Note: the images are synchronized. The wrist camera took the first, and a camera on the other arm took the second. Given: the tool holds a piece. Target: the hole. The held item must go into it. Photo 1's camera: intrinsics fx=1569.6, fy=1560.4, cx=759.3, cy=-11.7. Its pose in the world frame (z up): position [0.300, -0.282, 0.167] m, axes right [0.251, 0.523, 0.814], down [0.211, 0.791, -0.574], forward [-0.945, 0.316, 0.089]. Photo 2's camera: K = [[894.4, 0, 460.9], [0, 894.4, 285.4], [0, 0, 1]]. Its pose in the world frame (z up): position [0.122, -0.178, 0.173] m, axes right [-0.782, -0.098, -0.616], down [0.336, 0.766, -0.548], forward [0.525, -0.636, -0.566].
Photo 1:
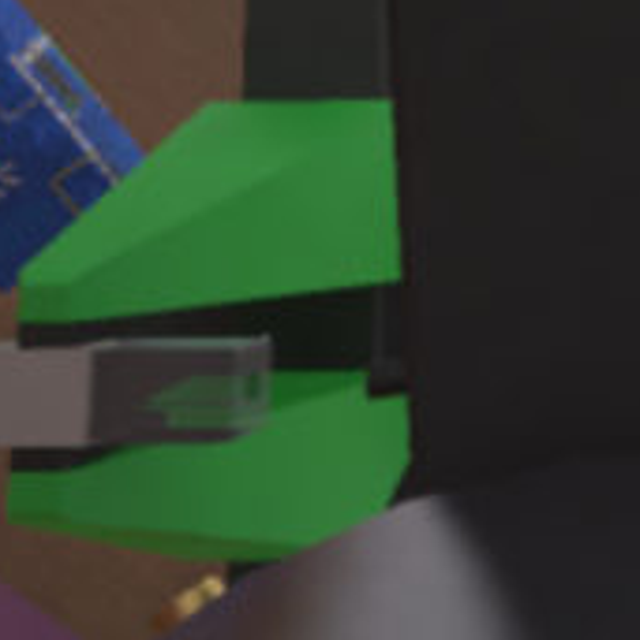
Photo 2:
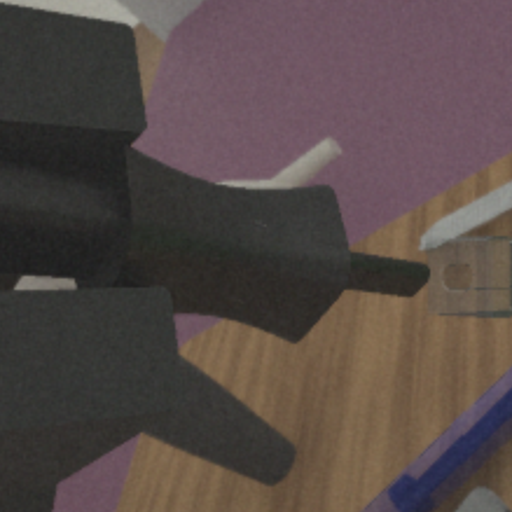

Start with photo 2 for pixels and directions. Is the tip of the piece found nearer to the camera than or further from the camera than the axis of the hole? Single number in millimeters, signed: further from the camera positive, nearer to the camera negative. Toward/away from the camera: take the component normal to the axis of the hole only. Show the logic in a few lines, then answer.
Photo 2: leading end at (417, 280), hole at (456, 277)
Photo 1: leading end at (370, 382), hole at (253, 388)
Let g be the gap along the axis, d the offset away from photo 2's camera, and s the offset downward in photo 2
s ≈ 0.2 mm
In photo 2 it looks 3.4 mm out along the axis: 0.76 g + 0.65 d = 3.4
In photo 1 it looks 9.9 mm out along the axis: 0.95 g - 0.3 d + 0.04 s = 9.9
Solving: g = 8.8 mm, d = -5.1 mm
So: -5.1

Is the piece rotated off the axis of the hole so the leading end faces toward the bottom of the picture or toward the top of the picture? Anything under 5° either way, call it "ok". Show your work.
Leading end at (417, 280)
30 mm back along its center line: (61, 227)
If it were straight, that would be at (65, 289)
The difference has a component of 62.6 px toward the top of the picture
At about 14.82 px/mm, that's 62.6 / 14.82 = 4.2 mm
Its tail end leans asin(4.2 / 30) = 8° that way, so its leading end points toward the bottom of the picture
So: Down

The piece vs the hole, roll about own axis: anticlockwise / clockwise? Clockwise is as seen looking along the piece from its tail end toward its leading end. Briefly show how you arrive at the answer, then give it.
Across its leading end, its midline runs from (415, 271) to (420, 289)
Matched to the hole, that would run from (418, 269) to (416, 291)
So it's rolled about 35° anticlockwise
So: Anticlockwise

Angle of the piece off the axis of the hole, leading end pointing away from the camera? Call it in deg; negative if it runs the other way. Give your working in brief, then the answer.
If it were straight, the piece would be seen about 52° from end-on
It's seen about 55° from end-on
Its tail end leans 55 - 52 = 3° further from the camera, so its leading end points nearer to the camera
So: -3

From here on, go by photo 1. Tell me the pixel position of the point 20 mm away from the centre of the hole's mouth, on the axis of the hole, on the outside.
(486, 385)

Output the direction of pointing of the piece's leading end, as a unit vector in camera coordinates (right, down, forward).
[-0.99, 0.16, 0.03]

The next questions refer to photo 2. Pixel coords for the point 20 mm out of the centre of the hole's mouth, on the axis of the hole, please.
(277, 281)

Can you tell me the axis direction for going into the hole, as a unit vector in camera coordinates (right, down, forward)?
[0.75, -0.02, 0.66]

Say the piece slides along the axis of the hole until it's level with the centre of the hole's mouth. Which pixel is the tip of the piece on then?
(489, 278)

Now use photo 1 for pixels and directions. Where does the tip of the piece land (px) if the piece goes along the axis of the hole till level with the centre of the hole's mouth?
(271, 383)

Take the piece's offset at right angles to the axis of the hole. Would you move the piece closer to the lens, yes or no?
Yes

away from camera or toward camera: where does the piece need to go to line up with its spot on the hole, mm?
toward camera, 4.9 mm
